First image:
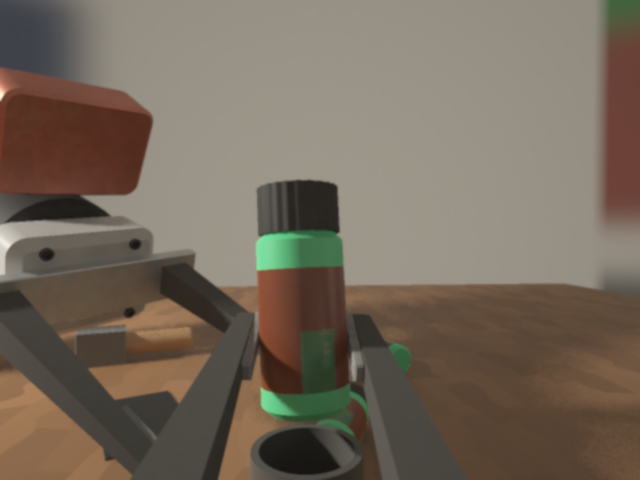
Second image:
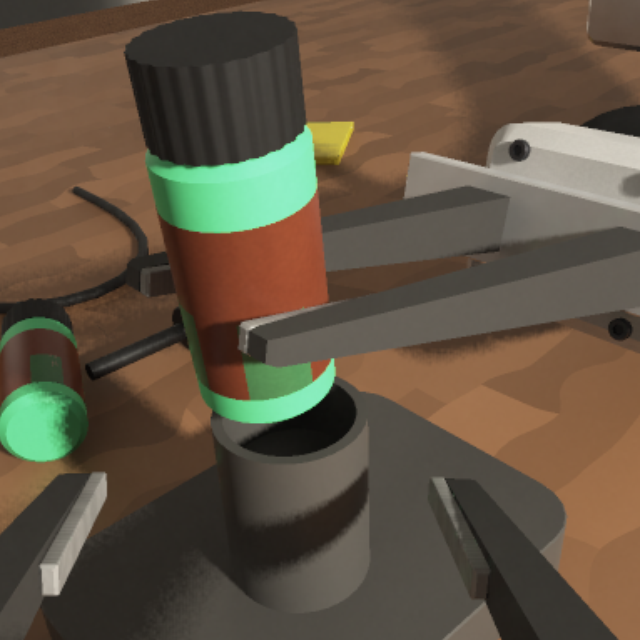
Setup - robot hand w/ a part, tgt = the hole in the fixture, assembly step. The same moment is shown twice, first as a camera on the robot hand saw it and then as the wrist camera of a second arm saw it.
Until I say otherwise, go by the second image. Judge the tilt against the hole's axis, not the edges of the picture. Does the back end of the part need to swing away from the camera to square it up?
Yes
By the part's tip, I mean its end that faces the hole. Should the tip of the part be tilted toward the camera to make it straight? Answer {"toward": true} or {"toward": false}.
{"toward": true}
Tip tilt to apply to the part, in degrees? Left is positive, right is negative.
+3°
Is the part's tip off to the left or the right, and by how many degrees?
The right, 3°
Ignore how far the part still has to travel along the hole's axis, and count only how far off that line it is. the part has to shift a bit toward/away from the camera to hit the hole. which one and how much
away, 2 mm
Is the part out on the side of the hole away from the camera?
No
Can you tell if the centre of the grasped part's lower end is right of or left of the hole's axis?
left
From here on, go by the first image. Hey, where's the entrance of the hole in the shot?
(307, 448)
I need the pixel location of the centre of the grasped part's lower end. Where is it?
(306, 409)
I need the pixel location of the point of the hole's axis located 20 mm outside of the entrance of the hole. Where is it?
(307, 366)
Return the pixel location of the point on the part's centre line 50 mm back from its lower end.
(298, 212)
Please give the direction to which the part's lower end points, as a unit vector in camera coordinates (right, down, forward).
[0.05, 1.00, -0.08]
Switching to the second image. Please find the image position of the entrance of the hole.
(289, 412)
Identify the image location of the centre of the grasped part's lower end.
(268, 385)
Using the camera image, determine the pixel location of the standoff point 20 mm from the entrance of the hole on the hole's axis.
(281, 312)
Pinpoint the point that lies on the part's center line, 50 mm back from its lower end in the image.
(218, 88)
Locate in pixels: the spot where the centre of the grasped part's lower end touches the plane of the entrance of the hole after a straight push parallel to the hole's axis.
(272, 423)
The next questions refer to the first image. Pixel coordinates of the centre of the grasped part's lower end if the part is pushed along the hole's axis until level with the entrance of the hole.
(306, 441)
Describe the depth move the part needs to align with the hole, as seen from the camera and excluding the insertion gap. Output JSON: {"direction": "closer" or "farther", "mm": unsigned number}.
{"direction": "closer", "mm": 4}
